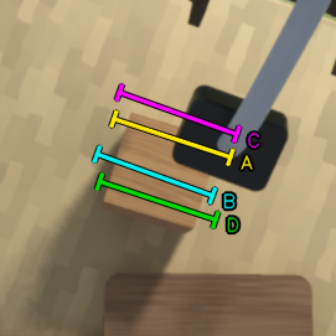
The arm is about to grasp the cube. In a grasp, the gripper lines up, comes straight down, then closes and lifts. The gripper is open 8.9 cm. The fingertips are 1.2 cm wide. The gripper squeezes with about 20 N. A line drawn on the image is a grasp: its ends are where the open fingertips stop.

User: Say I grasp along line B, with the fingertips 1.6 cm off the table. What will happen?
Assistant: It's held firmly, and lifts cleanly.
